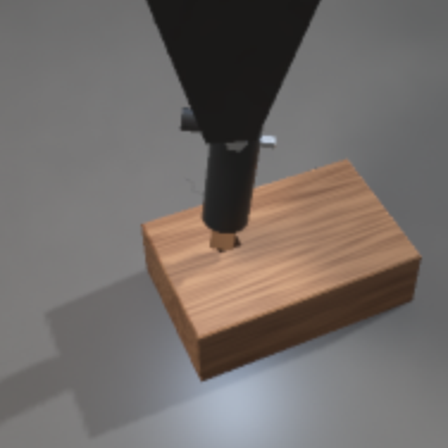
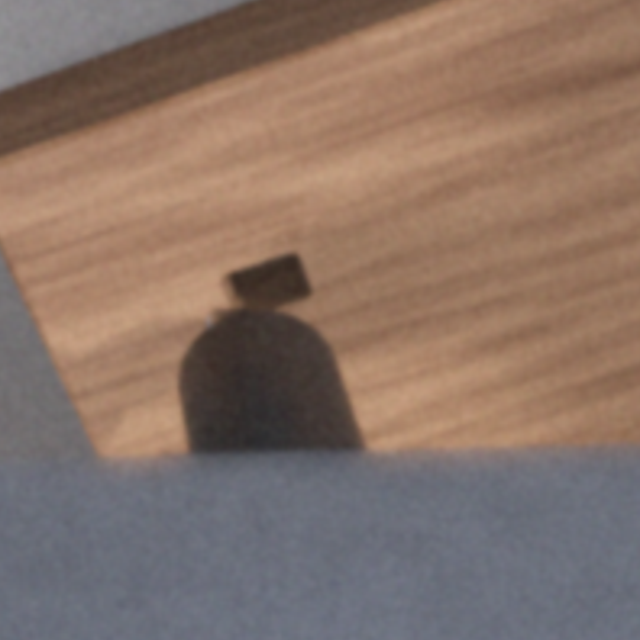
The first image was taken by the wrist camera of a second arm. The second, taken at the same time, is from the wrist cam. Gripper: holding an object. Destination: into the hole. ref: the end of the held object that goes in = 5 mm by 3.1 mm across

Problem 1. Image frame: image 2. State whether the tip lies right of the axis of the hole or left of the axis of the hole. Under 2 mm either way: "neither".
neither

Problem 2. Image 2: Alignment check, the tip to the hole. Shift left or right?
right

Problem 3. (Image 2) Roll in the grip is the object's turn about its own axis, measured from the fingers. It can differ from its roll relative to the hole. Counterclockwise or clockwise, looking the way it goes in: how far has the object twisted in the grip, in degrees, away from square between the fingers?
clockwise, 8 degrees

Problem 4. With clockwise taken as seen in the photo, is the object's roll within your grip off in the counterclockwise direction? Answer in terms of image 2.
No

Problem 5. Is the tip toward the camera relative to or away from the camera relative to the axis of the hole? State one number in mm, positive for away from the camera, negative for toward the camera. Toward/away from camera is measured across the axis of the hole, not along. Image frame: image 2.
2.1

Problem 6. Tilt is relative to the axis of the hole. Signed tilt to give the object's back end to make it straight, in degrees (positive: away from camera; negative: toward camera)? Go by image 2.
+2°

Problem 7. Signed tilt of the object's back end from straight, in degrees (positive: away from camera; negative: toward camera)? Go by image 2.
-2°

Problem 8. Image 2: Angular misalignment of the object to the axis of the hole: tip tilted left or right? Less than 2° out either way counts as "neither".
left

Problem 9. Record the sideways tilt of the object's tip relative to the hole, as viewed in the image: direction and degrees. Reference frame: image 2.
Left, 7°

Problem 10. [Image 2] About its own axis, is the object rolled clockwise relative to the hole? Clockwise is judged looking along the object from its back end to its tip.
yes

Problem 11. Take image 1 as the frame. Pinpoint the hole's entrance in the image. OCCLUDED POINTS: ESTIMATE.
[227, 243]

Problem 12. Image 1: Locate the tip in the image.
[221, 244]

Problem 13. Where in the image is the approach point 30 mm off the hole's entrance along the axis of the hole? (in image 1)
[224, 139]

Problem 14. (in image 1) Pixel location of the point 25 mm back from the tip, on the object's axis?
[233, 154]

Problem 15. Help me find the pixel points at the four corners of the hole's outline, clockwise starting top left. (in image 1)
[213, 242], [235, 234], [242, 245], [219, 253]

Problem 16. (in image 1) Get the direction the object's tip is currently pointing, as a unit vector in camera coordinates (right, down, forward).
[-0.14, 0.73, 0.67]

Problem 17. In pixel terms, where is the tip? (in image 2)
[245, 331]

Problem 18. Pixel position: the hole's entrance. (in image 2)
[266, 286]

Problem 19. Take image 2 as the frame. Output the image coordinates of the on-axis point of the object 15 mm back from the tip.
[271, 432]

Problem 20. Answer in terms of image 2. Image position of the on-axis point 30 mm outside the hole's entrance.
[260, 522]

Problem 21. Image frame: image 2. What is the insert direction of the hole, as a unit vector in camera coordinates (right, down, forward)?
[-0.02, -0.51, 0.86]

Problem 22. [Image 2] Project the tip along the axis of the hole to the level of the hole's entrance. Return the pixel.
[246, 316]

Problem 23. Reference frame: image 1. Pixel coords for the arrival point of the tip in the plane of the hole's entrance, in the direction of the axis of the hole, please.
[222, 251]

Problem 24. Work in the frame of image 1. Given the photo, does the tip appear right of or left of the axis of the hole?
left

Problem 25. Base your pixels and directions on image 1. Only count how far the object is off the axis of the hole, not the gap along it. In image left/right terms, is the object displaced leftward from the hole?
Yes
